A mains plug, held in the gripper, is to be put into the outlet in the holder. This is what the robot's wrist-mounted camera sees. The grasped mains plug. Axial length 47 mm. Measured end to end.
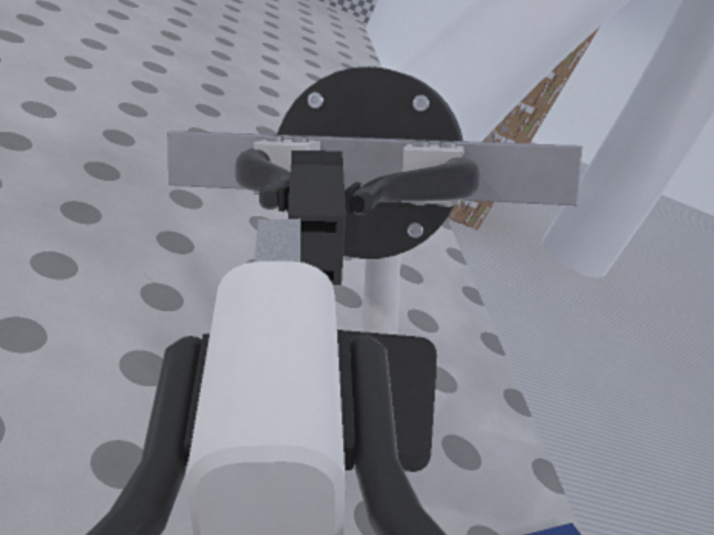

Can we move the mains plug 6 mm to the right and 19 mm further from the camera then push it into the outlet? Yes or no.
No. Swing the mains plug's back end 5.3 degrees further from the camera, pivoting on its tip. Then make that move, and guide it straight in.
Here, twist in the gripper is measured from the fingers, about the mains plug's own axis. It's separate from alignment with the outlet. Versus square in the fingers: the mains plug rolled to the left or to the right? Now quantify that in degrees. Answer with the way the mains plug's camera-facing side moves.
0.0 degrees
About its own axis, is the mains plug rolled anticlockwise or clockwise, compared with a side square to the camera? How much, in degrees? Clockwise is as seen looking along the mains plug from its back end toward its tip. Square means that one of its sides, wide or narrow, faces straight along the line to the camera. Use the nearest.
4.0 degrees anticlockwise
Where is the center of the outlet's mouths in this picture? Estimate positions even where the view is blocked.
[316, 251]
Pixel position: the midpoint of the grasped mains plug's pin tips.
[280, 256]
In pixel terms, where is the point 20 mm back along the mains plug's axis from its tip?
[276, 343]
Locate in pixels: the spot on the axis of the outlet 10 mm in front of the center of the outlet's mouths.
[316, 286]
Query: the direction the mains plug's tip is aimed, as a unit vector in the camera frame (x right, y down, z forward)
[-0.04, -0.55, 0.84]
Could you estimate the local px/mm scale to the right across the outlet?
5.0
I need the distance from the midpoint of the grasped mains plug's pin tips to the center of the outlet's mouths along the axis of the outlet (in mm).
23
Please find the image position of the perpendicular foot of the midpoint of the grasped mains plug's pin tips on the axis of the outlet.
[316, 339]
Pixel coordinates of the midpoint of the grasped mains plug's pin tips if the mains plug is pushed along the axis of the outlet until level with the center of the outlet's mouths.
[285, 172]
